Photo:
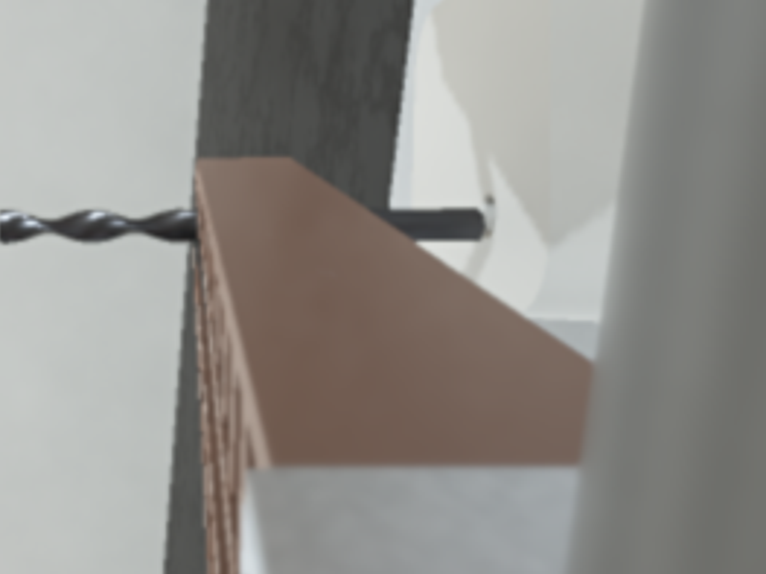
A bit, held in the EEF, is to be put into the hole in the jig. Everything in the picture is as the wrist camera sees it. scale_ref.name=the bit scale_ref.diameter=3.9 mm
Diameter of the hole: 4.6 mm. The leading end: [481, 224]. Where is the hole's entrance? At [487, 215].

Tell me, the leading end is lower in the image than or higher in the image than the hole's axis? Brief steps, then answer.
Leading end at [481, 224], hole at [487, 215]
Gap along the axis ≈ 1.4 mm
Pushed straight in, it lands at [493, 225]
Its miss has a component of 9.2 px toward the bottom of the picture
Scale that way ≈ 8.79 px/mm
Offset = 9.2 / 8.79 = 1.0 mm
Answer: lower
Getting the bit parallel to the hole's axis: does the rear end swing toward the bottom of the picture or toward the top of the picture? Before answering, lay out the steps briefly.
Leading end at [481, 224]
50 mm back along its center line: [39, 226]
If it were straight, that would be at [39, 198]
The difference has a component of 28.1 px toward the bottom of the picture
At about 8.85 px/mm, that's 28.1 / 8.85 = 3.2 mm
Its rear end leans asin(3.2 / 50) = 4° that way, so its leading end points toward the top of the picture
Answer: up
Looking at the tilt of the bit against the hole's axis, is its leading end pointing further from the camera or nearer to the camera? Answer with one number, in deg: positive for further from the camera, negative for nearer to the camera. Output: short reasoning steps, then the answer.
If it were straight, the bit would be seen about 70° from end-on
It's seen about 72° from end-on
Its rear end leans 72 - 70 = 2° further from the camera, so its leading end points nearer to the camera
Answer: -2
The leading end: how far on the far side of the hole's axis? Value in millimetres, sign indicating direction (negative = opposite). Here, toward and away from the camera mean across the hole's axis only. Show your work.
Leading end at [481, 224], hole at [487, 215]
Gap along the axis ≈ 1.4 mm
Pushed straight in, it lands at [493, 225]
Its miss has a component of 5.8 px nearer to the camera
Scale that way ≈ 3.19 px/mm
Offset = 5.8 / 3.19 = 1.8 mm
Answer: -1.8
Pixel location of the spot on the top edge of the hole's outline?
[488, 196]
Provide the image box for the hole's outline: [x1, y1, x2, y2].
[480, 196, 495, 235]
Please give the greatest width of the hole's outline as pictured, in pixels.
40 px
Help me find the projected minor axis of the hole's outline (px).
14 px
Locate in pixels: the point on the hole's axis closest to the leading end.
[475, 215]
